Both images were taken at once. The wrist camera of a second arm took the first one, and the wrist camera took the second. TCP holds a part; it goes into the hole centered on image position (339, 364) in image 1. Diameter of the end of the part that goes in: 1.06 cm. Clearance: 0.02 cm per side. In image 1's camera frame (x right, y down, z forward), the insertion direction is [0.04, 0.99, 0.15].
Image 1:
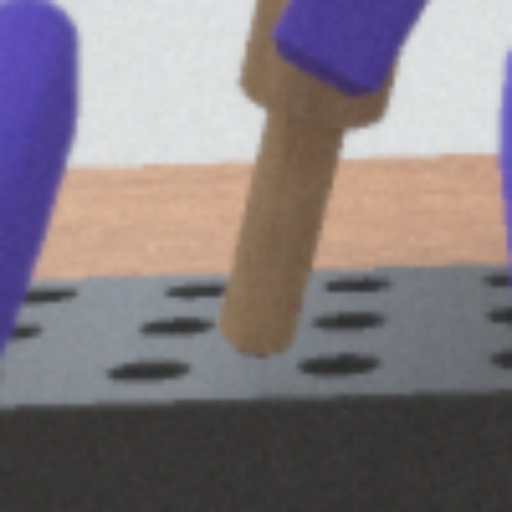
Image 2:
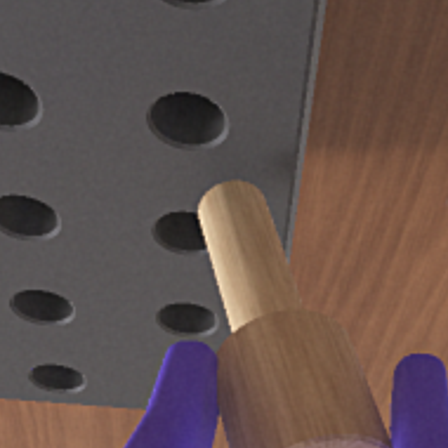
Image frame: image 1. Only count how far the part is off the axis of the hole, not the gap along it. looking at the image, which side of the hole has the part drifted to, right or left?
left
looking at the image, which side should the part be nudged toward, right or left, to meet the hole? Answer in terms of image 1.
right
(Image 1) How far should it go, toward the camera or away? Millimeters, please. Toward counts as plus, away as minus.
-5.9 mm
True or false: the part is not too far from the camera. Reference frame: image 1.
True
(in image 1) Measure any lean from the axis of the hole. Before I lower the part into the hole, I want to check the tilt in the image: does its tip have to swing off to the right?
Yes
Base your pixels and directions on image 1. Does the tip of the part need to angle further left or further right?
Further right
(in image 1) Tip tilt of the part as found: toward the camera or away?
As found, the tip is tilted 16° away from the camera.
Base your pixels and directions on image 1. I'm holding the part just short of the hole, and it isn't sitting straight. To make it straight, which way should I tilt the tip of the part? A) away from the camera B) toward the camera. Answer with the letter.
B
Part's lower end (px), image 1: [252, 344]
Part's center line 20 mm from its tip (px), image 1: [283, 214]
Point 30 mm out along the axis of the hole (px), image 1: [329, 153]
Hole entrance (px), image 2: [188, 122]
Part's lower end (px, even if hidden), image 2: [230, 202]
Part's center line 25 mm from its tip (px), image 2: [263, 306]
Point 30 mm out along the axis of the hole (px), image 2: [169, 291]
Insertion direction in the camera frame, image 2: [0.02, -0.90, 0.45]
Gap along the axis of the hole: 5.1 mm
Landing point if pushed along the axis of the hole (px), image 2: [232, 177]
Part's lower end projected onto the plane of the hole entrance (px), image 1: [254, 380]
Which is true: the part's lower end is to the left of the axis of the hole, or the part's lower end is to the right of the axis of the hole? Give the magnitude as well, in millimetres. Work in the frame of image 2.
Right, 7.4 mm
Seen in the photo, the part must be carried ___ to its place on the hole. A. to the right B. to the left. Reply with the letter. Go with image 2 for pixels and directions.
B
